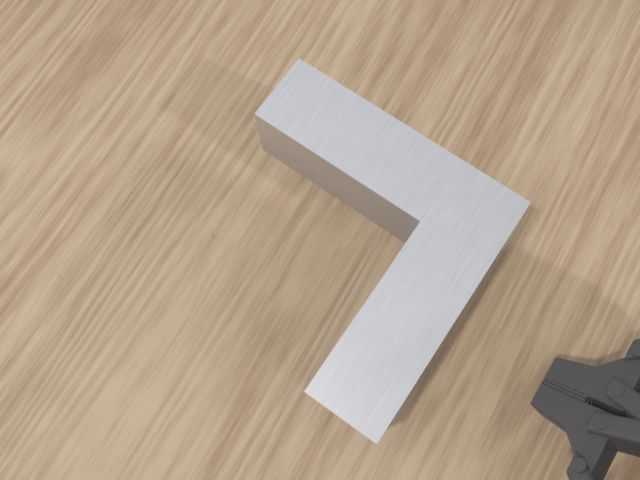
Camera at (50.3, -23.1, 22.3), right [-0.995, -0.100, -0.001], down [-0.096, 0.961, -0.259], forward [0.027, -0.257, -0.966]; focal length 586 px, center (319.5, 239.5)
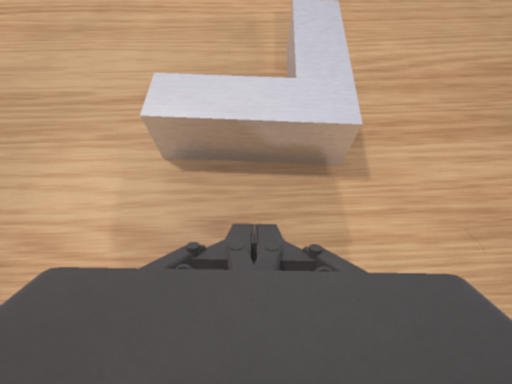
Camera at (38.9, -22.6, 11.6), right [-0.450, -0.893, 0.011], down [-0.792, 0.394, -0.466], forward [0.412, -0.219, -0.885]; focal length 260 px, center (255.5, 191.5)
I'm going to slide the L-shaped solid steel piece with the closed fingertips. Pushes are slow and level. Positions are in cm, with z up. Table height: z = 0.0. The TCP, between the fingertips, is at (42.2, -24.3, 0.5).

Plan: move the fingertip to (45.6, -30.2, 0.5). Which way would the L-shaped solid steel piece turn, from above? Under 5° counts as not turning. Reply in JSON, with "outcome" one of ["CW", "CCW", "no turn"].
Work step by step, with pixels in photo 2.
The push goes from (254, 235) to (322, 134).
In photo 2, it goes mostly up.
The center of mass is at (280, 93). Projected to the push's height, it's at (278, 108).
The push's line passes right of the center of mass.
Pushing up, right of the center of mass, turns it counterclockwise.
Answer: {"outcome": "CCW"}
